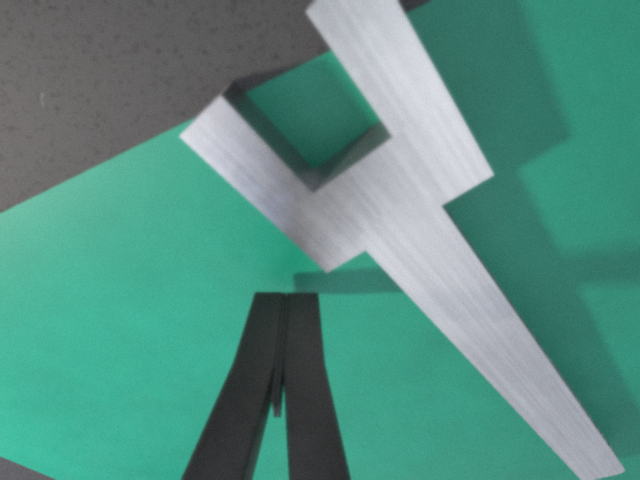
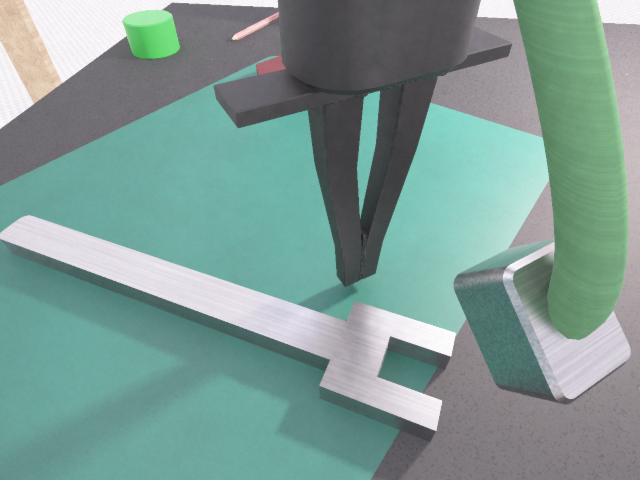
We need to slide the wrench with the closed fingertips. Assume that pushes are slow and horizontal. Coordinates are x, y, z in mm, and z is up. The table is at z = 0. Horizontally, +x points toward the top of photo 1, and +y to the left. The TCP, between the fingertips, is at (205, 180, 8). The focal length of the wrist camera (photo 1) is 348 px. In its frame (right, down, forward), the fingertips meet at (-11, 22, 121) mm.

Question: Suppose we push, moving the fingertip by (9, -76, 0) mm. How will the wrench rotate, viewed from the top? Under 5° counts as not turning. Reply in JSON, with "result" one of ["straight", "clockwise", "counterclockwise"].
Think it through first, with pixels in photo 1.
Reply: The push goes from (287, 302) to (514, 284).
In photo 1, it goes mostly right.
The center of mass is at (496, 339).
The push's line passes above the center of mass.
Pushing right, above the center of mass, turns it clockwise.
Answer: {"result": "clockwise"}
